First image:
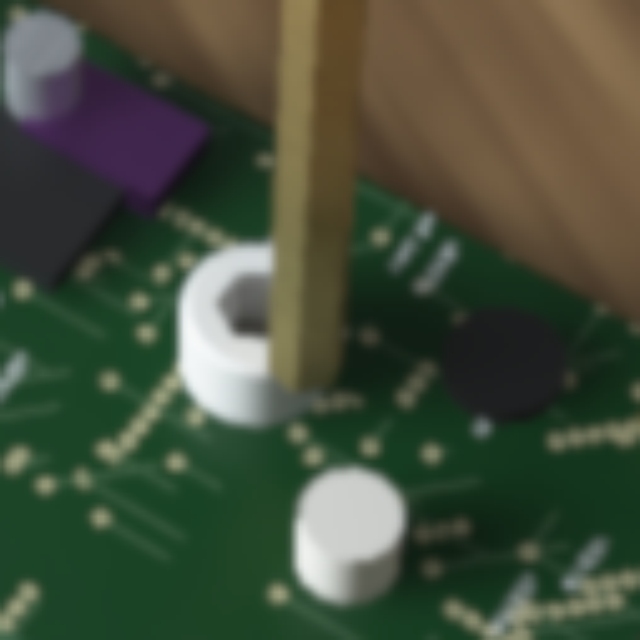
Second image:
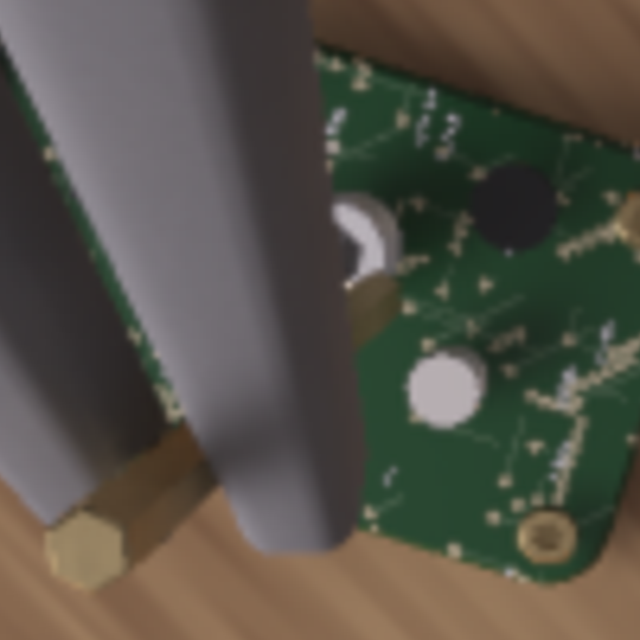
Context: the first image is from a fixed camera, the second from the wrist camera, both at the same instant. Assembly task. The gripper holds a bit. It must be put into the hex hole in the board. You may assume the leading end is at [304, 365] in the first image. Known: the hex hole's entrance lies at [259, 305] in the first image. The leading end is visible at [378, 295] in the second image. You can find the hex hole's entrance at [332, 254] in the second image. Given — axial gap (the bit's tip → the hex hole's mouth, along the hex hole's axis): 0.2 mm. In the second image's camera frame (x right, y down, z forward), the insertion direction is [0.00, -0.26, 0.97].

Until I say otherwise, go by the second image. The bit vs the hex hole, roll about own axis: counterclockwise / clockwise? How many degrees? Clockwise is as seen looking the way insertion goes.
Counterclockwise, 18.5 degrees
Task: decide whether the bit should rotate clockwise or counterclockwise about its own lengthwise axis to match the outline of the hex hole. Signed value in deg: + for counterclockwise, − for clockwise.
-18.5
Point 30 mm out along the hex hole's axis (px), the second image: [249, 313]
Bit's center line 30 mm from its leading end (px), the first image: [320, 87]
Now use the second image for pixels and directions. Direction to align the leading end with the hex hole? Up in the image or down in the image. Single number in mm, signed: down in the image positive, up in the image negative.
-3.5
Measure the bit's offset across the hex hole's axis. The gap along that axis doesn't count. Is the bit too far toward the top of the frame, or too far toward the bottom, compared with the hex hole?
Too far toward the bottom
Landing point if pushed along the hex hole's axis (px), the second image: [378, 294]
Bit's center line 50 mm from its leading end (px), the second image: [236, 420]
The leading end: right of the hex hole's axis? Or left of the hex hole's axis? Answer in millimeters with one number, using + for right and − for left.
3.7
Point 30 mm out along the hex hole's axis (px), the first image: [270, 24]
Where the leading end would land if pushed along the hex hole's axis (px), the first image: [304, 366]
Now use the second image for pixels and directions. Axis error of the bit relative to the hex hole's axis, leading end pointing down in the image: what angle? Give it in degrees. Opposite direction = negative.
0.0
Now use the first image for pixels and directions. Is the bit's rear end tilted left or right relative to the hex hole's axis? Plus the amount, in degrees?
0.0 degrees
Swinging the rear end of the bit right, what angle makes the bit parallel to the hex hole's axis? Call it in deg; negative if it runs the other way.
0.0
